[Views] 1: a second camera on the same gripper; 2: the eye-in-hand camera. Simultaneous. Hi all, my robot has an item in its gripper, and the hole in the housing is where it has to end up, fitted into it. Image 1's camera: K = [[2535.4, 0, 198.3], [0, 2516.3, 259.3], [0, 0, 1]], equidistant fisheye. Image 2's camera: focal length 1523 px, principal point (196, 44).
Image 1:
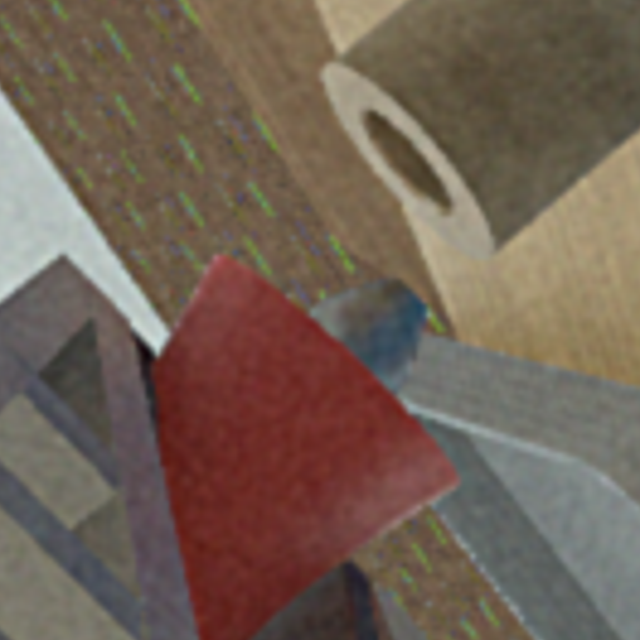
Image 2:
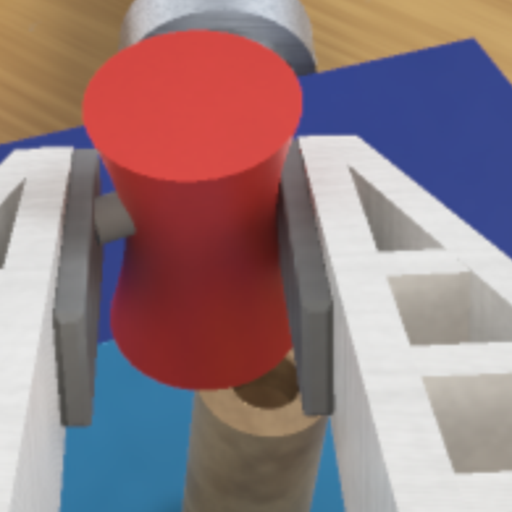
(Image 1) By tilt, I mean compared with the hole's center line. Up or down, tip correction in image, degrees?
Down 6°

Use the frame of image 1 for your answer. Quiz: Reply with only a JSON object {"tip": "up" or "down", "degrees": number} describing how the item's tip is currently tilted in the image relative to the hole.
{"tip": "up", "degrees": 6}

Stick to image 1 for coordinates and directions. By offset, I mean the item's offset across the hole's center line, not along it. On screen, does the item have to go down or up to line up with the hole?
Up

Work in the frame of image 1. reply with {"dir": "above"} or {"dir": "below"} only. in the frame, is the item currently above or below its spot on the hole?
{"dir": "below"}

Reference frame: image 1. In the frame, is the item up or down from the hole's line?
It's down from the line in the frame.

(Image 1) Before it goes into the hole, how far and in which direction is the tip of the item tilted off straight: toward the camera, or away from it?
2° toward the camera

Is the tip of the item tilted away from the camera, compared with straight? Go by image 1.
No

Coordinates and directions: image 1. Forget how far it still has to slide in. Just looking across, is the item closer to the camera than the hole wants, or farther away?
farther away

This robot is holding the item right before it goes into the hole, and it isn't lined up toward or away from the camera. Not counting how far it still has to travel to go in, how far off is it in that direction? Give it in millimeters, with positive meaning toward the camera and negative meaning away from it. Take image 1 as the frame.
-1.6 mm

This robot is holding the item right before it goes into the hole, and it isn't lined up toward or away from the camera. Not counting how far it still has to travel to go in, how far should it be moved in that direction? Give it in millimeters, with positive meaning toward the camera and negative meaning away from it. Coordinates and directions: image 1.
+1.6 mm
